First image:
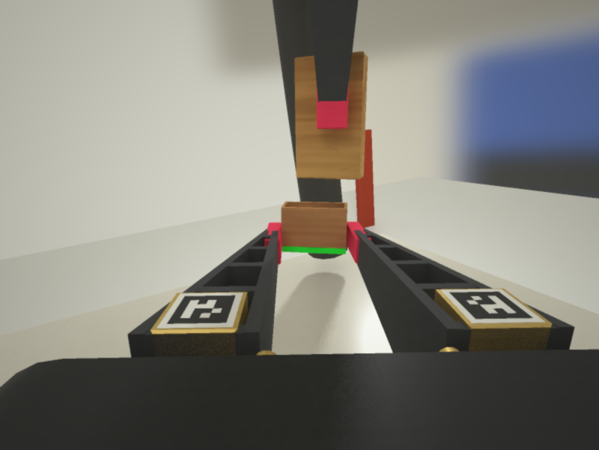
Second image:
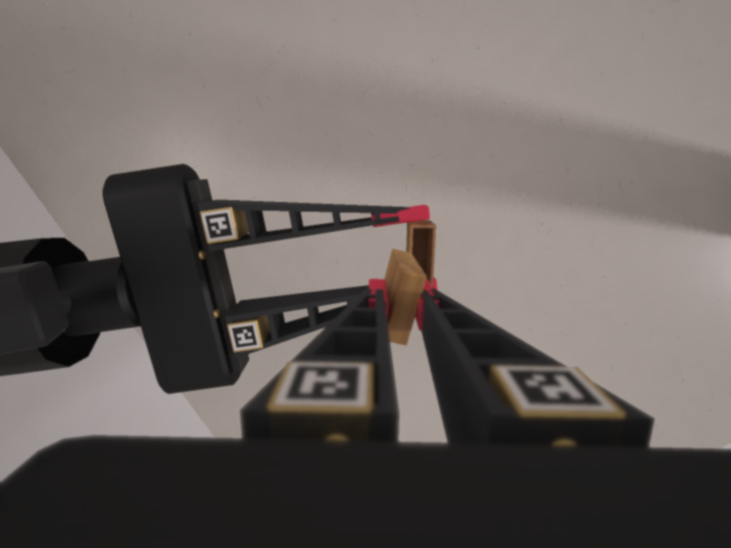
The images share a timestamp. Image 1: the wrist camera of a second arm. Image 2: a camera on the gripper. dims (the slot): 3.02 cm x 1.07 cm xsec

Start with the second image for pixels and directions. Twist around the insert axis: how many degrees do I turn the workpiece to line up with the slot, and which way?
13°, counterclockwise
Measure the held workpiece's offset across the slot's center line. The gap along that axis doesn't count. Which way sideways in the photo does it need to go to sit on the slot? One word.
right
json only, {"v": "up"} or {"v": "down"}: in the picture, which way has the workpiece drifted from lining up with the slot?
{"v": "down"}
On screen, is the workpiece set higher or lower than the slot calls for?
lower
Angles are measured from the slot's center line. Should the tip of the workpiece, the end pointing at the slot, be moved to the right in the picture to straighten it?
Yes
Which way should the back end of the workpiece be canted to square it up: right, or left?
It should be canted left.
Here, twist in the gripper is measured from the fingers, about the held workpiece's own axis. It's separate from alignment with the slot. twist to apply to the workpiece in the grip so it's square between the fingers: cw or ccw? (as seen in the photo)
ccw
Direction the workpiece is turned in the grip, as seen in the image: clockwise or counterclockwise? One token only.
clockwise
